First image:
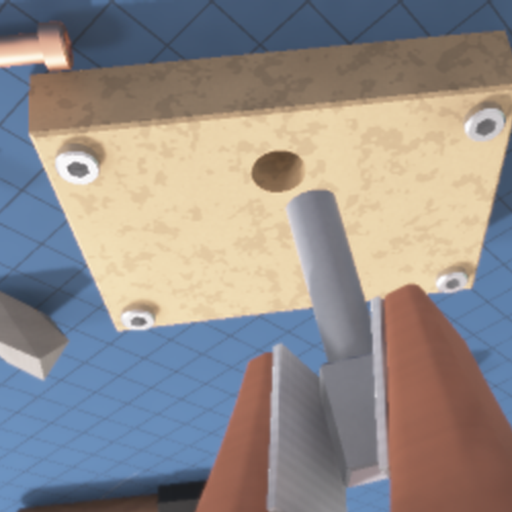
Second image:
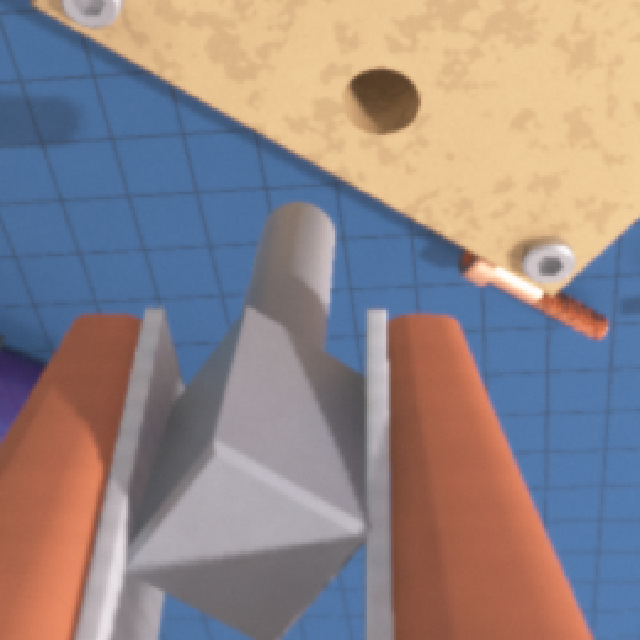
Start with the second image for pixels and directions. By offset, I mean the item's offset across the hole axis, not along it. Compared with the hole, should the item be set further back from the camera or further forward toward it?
Further forward
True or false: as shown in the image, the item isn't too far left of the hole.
False
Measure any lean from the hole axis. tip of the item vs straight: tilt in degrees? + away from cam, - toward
+13°
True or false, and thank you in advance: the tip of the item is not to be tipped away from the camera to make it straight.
True
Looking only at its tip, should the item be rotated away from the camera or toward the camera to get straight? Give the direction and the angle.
Toward the camera, 13°
